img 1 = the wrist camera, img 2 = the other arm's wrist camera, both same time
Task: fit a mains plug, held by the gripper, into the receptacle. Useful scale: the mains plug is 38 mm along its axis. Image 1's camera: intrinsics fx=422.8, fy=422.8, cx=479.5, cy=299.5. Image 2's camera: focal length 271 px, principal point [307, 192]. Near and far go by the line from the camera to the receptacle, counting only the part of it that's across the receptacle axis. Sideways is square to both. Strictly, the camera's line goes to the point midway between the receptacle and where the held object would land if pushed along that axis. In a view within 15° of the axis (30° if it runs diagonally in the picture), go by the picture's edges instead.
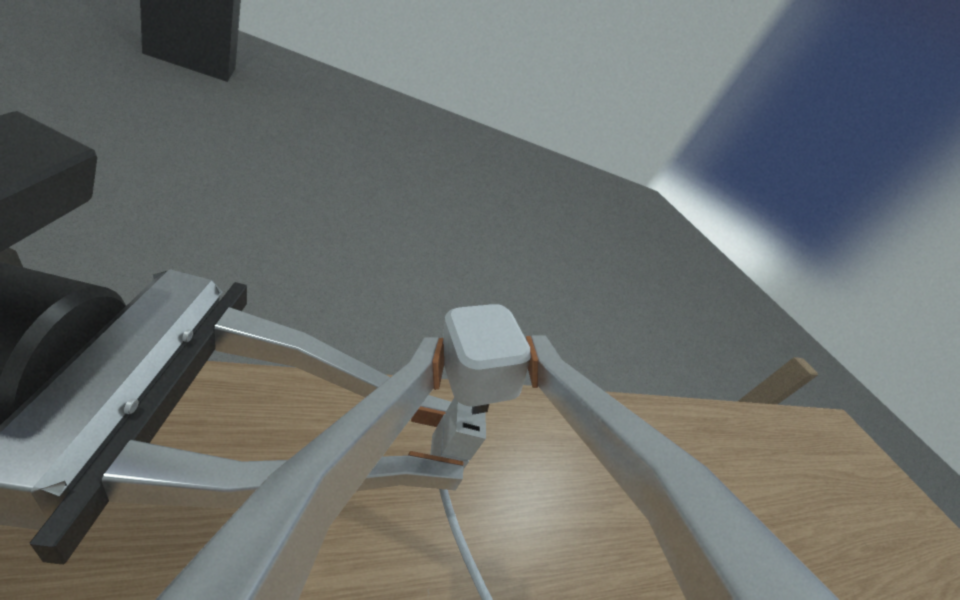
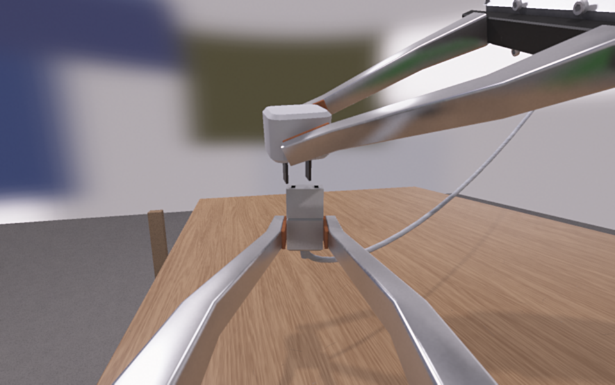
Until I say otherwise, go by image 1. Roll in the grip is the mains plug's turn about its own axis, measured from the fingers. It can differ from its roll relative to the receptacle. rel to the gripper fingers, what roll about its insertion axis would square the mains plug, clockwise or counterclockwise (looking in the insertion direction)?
clockwise

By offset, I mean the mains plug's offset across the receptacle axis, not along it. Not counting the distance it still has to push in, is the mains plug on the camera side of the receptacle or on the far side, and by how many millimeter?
On the far side, 3.8 mm.

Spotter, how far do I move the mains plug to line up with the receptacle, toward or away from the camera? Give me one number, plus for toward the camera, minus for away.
+3.8 mm

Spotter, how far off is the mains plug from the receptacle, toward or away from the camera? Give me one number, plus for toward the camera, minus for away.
-3.8 mm

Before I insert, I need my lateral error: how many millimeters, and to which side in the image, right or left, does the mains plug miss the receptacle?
1.9 mm, left

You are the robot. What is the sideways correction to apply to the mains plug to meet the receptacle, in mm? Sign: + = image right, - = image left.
+1.9 mm

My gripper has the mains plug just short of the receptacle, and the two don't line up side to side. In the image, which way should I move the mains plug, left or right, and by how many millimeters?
Right, 1.9 mm

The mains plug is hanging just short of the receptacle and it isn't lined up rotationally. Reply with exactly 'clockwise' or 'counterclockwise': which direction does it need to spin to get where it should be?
clockwise

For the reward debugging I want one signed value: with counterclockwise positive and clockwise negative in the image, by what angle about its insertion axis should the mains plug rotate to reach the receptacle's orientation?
-17°

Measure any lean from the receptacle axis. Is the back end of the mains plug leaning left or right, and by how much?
Left, 14°

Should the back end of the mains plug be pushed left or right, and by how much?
Right, 14°
